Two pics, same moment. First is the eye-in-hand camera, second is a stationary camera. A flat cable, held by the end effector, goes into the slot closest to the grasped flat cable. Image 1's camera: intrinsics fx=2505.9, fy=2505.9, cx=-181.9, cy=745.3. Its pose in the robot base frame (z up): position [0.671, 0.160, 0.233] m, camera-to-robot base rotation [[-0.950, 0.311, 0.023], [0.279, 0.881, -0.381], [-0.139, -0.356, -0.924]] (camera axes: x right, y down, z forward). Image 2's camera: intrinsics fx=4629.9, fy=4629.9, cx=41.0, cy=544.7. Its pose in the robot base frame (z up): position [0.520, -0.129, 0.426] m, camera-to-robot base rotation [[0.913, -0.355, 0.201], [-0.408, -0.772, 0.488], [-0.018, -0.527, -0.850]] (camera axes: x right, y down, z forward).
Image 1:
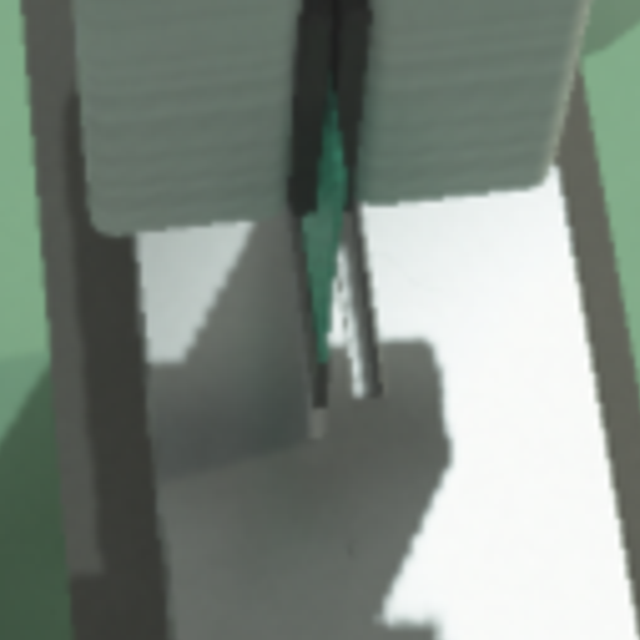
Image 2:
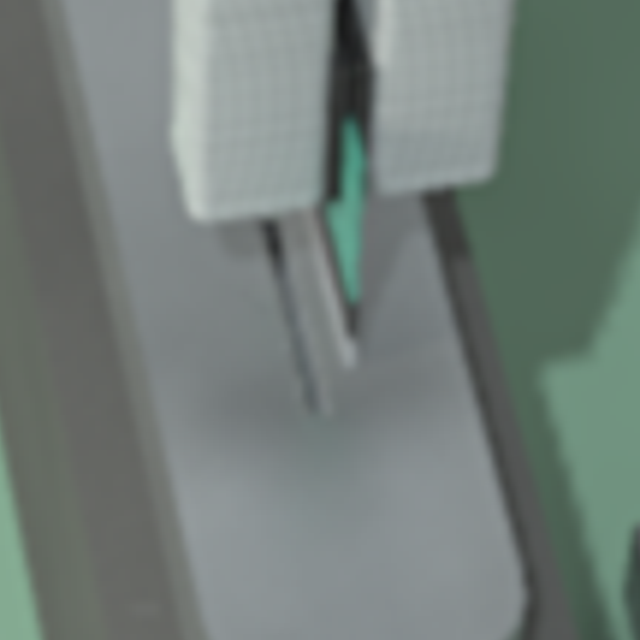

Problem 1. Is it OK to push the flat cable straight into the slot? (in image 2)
No. Move the flat cable 3 mm to the left and 4 mm toward the viewer. Then push it straight in.

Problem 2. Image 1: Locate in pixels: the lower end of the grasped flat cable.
[299, 303]

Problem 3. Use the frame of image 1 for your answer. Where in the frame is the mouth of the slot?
[351, 253]

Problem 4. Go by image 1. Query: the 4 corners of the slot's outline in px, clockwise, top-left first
[320, 121], [346, 118], [383, 392], [357, 394]

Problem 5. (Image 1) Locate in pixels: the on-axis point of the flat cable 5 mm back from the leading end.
[302, 262]

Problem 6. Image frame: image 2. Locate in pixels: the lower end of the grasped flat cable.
[326, 274]

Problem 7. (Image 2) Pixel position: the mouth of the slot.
[292, 312]

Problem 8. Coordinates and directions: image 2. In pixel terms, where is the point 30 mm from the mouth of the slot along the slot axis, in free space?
[302, 107]

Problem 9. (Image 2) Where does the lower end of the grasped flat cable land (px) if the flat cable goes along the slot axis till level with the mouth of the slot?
[326, 275]

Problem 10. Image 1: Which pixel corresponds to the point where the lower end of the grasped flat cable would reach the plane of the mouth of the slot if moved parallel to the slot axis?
[299, 304]
